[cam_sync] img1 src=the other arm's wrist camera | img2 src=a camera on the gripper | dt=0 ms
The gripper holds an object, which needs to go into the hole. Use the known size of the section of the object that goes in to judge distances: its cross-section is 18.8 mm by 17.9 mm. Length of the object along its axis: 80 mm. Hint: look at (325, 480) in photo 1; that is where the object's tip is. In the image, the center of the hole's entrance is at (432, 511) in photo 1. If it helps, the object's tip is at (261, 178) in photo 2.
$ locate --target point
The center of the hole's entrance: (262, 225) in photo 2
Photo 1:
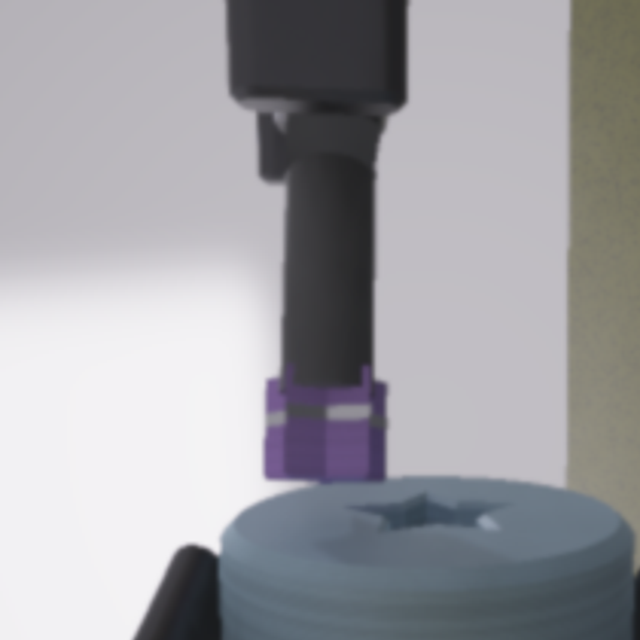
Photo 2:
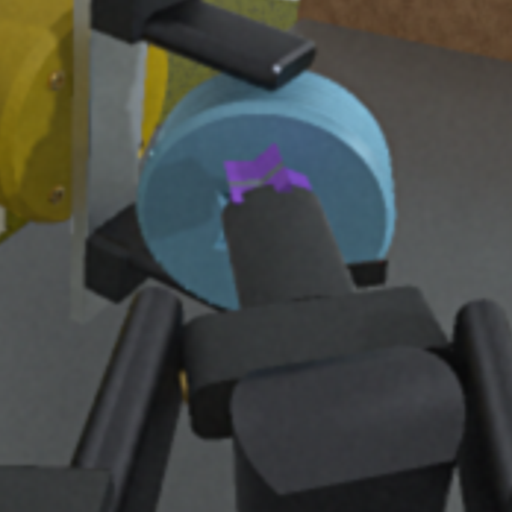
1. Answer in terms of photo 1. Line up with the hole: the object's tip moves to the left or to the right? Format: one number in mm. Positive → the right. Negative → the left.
16
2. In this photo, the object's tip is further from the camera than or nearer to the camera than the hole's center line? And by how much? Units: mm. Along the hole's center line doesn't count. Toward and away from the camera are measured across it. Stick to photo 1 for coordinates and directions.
1 mm nearer
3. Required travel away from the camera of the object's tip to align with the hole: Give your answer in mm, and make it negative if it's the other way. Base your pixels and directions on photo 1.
1
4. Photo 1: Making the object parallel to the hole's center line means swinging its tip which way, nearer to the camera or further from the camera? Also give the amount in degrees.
15° further
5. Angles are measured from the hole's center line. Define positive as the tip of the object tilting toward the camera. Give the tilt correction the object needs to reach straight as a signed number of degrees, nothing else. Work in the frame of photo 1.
-15
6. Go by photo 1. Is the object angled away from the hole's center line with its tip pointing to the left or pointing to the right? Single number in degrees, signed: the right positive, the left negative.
-1
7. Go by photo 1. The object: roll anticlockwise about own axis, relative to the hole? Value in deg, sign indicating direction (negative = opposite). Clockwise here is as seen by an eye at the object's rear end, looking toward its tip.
4
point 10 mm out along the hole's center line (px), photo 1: (432, 445)
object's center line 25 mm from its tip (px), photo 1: (328, 315)
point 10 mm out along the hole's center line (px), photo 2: (258, 250)
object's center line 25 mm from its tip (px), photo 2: (283, 250)
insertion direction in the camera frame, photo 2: [0.01, -0.50, 0.87]
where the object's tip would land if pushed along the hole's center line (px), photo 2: (263, 167)
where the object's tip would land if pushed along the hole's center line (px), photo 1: (326, 515)
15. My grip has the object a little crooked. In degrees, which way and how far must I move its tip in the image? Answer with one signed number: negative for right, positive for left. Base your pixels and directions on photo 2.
-15°
